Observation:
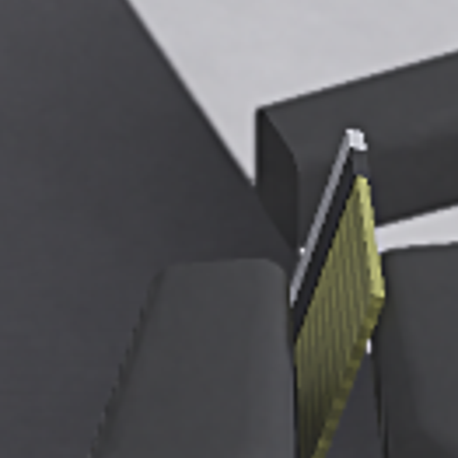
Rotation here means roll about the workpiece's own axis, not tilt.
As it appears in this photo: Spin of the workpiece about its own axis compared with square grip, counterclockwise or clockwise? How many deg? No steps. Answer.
23° clockwise
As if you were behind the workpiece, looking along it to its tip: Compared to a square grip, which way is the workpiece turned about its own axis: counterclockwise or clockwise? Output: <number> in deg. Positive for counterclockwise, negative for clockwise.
-23
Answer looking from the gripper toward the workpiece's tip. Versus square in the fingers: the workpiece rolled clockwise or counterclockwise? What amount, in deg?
23° clockwise
